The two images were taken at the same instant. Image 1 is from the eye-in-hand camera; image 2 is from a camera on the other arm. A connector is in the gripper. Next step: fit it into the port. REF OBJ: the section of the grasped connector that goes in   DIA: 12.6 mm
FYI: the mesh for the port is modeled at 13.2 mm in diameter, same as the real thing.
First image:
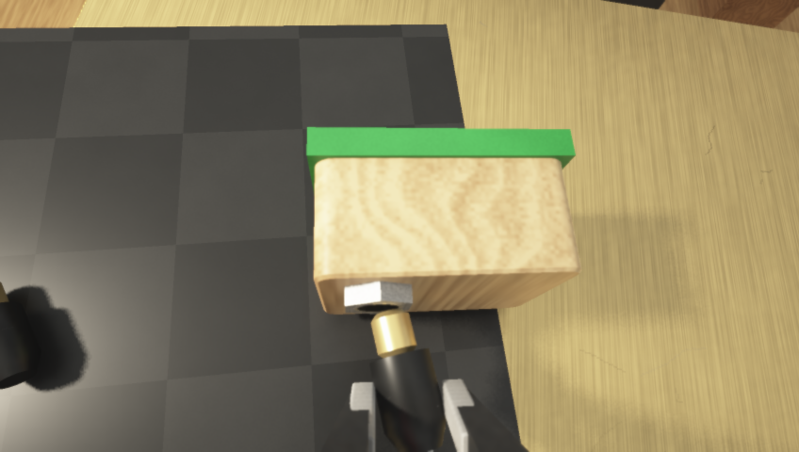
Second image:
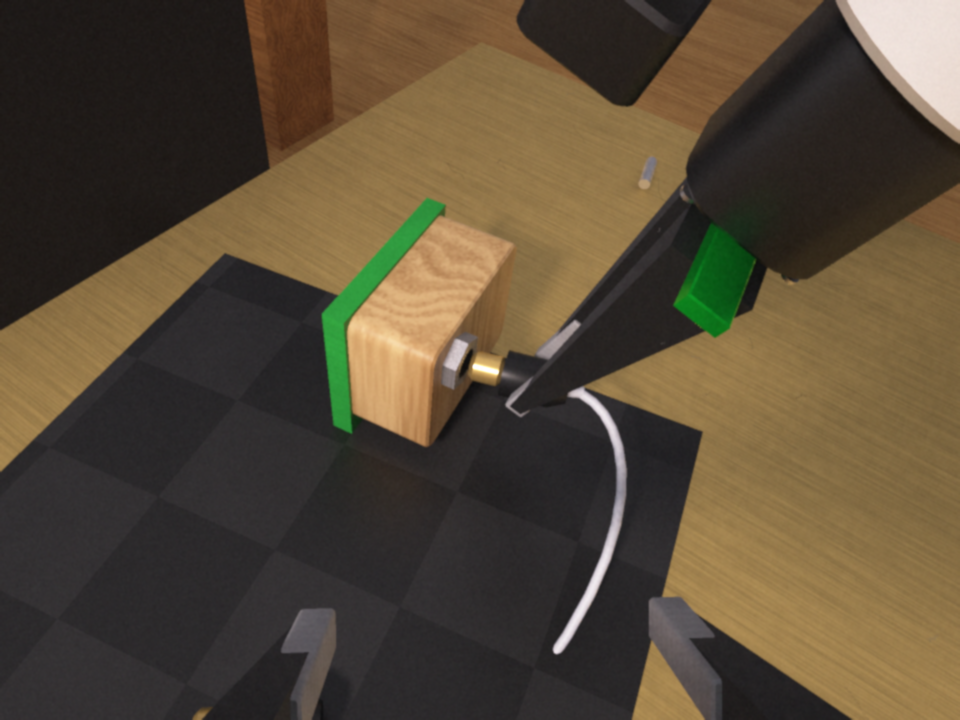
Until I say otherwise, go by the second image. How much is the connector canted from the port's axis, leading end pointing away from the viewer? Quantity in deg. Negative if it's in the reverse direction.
-6.3
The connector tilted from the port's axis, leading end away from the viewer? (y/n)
no
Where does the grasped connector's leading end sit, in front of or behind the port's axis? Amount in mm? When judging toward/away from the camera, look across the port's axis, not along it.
behind, 5.3 mm
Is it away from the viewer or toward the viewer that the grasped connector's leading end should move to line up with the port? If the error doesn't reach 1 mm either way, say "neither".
toward
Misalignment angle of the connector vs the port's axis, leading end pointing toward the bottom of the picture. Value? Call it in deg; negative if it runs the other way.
8.9
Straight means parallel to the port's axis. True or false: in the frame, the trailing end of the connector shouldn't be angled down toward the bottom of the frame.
False
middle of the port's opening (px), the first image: [378, 307]
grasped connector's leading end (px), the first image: [388, 312]
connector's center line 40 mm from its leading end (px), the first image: [420, 445]
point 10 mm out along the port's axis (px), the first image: [379, 340]
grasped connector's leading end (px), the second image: [471, 364]
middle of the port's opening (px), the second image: [466, 363]
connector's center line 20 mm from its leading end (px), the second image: [517, 376]
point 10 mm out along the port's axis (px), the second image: [488, 372]
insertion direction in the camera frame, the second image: [-0.90, -0.38, 0.21]
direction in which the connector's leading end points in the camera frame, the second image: [-0.97, -0.24, 0.10]
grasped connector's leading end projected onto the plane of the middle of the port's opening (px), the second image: [469, 363]
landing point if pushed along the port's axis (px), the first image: [388, 309]
